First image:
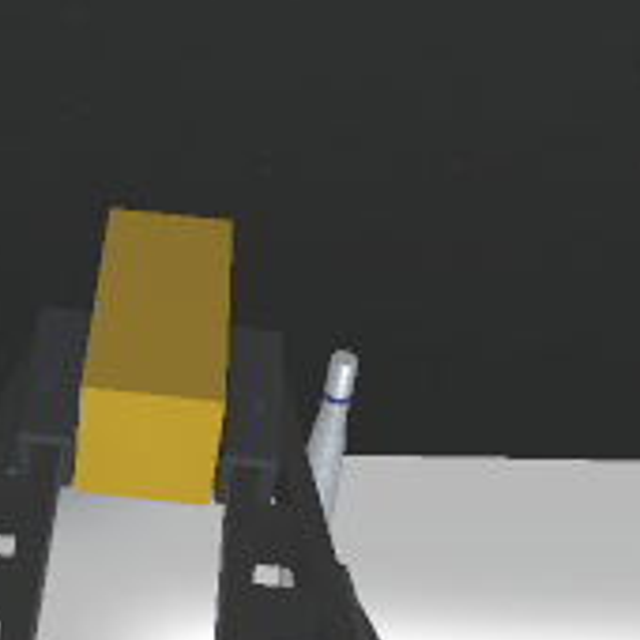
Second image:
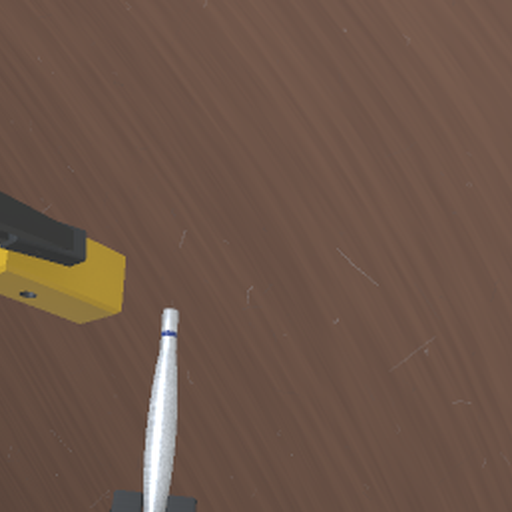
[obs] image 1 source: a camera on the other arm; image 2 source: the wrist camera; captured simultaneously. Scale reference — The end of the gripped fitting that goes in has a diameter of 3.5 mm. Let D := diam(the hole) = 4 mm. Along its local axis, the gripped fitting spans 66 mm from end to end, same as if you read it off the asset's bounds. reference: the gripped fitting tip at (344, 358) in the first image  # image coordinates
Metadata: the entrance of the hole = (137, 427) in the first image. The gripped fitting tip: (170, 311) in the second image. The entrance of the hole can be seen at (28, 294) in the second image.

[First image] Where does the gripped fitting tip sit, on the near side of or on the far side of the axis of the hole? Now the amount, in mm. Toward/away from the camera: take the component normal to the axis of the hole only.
far side, 23.4 mm
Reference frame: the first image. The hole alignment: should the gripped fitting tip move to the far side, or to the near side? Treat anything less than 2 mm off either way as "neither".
near side
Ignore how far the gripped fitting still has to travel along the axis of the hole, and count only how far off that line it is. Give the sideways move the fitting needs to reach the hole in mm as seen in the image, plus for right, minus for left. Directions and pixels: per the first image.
-24.1 mm
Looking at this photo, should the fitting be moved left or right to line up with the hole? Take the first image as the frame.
It should be moved left.
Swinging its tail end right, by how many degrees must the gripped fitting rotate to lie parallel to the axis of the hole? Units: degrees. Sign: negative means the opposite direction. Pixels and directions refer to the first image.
0
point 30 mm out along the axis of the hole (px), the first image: (119, 597)
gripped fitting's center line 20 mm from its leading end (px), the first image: (320, 470)
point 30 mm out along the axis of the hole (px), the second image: (13, 417)
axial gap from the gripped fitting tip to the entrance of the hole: 2.7 mm
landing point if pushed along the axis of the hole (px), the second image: (171, 300)
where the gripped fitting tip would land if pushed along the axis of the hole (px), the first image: (348, 342)
